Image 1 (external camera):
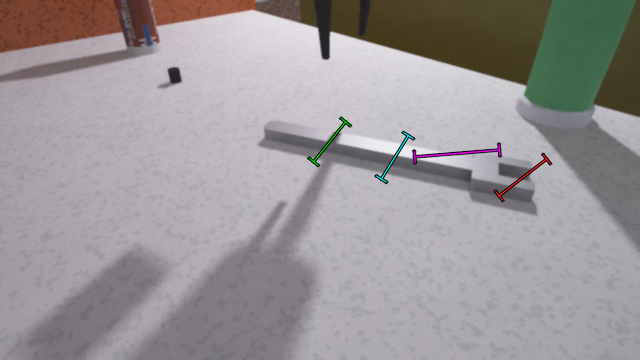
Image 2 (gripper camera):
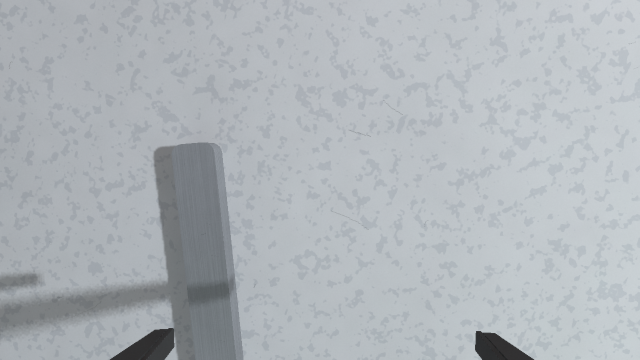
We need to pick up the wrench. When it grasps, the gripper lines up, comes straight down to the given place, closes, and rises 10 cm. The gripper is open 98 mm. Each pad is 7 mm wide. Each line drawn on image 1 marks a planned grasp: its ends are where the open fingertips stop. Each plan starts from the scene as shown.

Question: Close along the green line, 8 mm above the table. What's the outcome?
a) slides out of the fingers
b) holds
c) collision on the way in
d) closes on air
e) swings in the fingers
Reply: e

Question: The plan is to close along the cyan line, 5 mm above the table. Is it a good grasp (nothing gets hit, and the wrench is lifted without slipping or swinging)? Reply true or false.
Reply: true
